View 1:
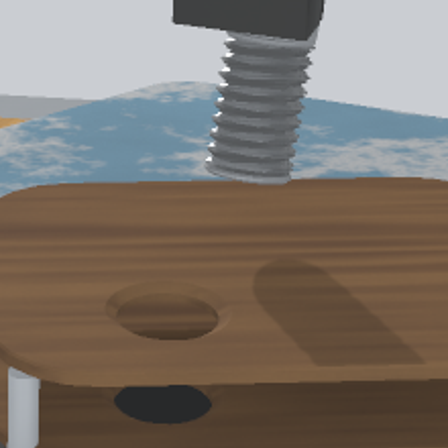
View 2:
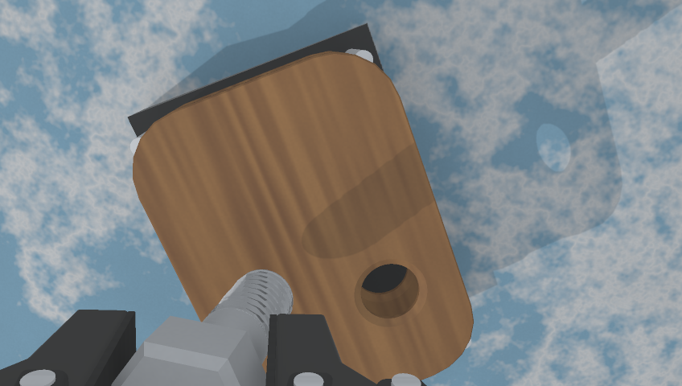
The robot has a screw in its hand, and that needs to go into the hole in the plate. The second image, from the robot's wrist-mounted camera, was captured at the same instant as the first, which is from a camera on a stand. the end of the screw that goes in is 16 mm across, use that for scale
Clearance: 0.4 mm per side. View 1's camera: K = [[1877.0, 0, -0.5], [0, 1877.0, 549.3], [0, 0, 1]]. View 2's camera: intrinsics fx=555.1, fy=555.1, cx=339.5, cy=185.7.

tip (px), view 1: (247, 174)
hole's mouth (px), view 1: (168, 310)
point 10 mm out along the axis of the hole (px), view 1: (171, 254)
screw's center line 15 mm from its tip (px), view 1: (262, 88)
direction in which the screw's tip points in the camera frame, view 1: [-0.12, 0.92, 0.38]
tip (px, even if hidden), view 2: (264, 297)
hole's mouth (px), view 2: (391, 293)
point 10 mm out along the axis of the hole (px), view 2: (397, 310)
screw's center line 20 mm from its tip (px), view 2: (239, 333)
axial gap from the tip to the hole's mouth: 10.1 mm
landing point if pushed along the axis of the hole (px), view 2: (265, 280)
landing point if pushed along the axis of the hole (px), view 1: (242, 227)

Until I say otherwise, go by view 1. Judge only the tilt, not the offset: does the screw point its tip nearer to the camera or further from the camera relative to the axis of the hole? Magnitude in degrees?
13° nearer

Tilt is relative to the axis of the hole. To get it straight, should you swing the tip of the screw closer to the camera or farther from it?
farther

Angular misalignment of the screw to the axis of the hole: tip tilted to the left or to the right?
left

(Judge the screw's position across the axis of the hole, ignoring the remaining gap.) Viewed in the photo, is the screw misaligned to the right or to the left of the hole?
Right

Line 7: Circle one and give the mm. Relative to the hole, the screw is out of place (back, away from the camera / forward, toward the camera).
Back, away from the camera, 33.2 mm

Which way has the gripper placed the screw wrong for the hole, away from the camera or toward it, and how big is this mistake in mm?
Away from the camera, 33.2 mm.

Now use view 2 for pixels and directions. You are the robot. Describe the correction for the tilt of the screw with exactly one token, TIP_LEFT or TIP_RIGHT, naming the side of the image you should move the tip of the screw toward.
TIP_LEFT

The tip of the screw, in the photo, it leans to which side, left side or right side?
right

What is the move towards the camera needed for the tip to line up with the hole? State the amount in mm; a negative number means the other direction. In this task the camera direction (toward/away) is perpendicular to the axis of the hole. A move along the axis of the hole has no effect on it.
-10.7

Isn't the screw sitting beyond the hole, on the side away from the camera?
No
